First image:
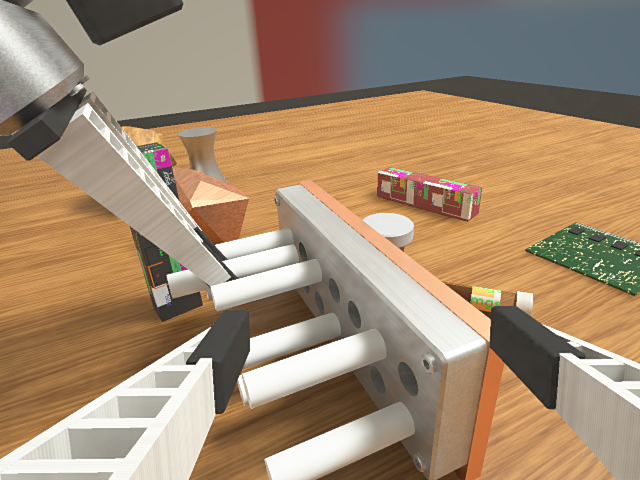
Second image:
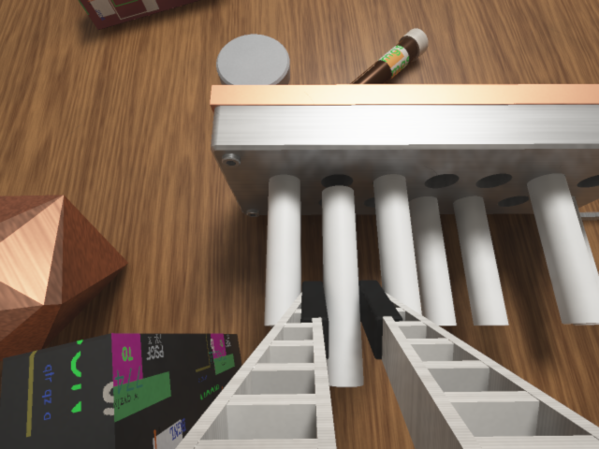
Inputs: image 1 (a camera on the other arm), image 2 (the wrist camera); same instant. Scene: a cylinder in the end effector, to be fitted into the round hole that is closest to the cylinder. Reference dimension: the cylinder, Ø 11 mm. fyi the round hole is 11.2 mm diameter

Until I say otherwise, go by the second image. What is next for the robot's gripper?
It's lined up and straight, so slide it straight in.
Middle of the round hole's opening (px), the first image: x=302, y=252
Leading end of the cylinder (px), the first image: x=295, y=254
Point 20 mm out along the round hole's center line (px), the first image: x=264, y=262
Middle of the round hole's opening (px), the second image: x=337, y=181
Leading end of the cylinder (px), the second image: x=337, y=192
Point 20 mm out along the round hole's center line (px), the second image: x=339, y=236
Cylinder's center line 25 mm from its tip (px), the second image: x=340, y=263
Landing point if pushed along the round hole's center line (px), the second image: x=337, y=181
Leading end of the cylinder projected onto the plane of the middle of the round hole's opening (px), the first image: x=302, y=252
